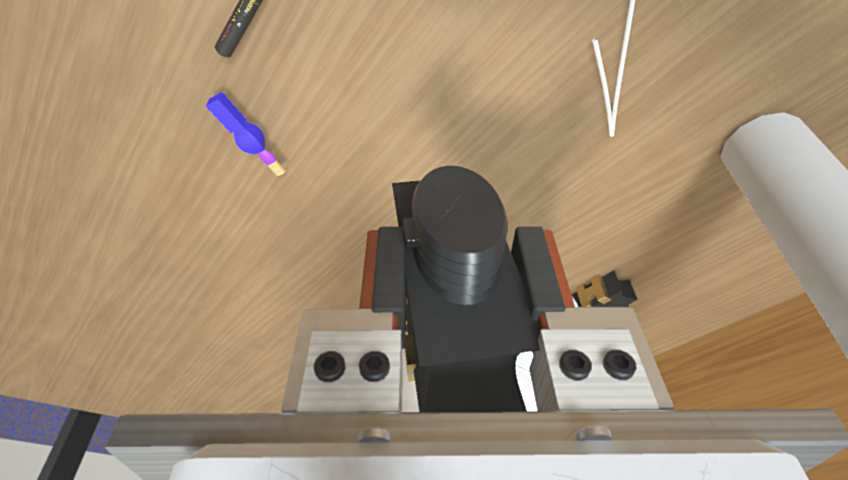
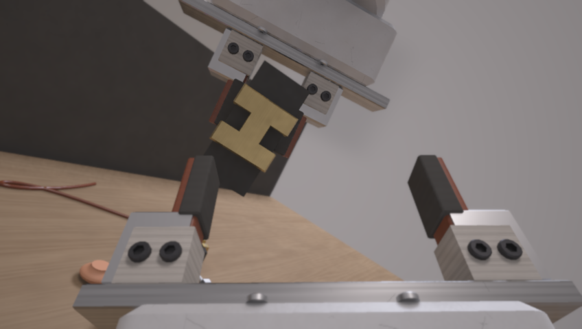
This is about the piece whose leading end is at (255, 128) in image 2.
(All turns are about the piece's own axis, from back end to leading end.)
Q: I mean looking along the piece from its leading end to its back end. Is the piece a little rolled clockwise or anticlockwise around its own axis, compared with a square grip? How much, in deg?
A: clockwise, 8°
